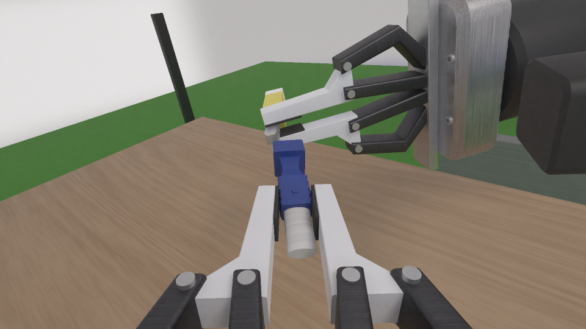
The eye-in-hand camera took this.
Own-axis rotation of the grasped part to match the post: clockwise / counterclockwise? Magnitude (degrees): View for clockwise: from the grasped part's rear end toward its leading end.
counterclockwise, 12°
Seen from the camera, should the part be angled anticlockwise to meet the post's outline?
Yes
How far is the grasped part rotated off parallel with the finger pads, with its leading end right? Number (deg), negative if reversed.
-4
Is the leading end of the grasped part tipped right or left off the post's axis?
left
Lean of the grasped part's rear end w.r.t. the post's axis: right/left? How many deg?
right, 5°
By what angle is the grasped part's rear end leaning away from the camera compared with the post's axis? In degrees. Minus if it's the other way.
7
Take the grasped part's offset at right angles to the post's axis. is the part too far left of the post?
no
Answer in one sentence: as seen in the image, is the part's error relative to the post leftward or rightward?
Its error is rightward.
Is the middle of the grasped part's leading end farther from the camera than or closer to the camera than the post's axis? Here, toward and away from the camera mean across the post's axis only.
farther
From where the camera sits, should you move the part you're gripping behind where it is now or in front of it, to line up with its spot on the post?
In front
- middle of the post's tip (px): [271, 139]
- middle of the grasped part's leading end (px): [287, 152]
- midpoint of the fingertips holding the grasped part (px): [295, 196]
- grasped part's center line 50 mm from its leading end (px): [298, 226]
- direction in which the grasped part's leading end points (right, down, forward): [-0.09, -0.58, 0.81]
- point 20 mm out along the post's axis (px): [270, 155]
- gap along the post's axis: 10.5 mm
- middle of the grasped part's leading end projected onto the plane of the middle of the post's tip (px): [287, 144]
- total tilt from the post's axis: 9°
